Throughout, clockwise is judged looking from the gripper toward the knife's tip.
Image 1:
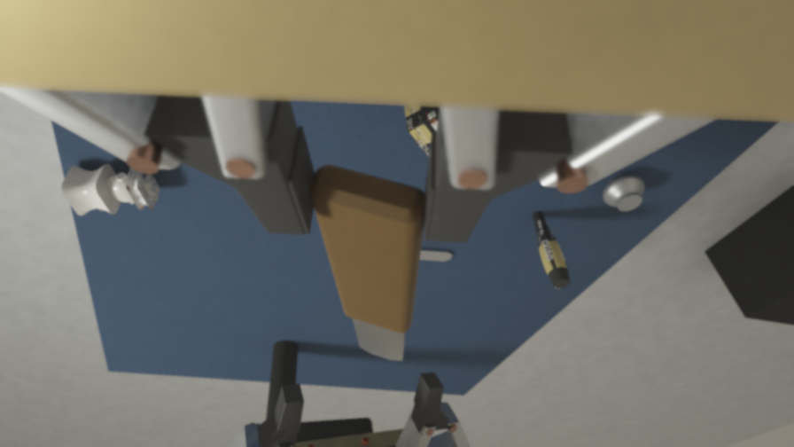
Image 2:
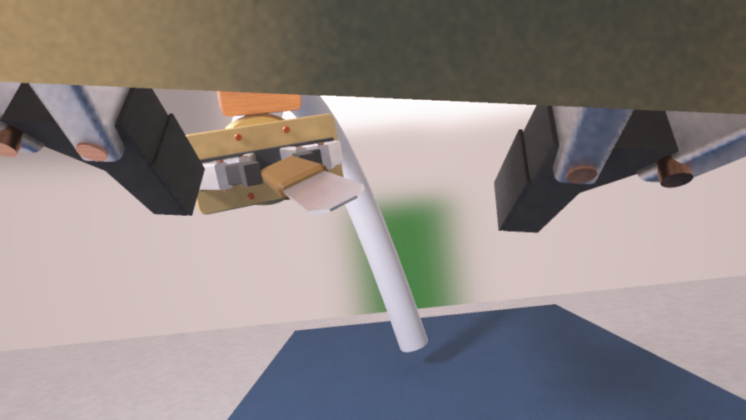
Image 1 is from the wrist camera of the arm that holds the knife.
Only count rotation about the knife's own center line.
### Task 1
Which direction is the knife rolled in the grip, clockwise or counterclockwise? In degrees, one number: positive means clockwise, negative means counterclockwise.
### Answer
15
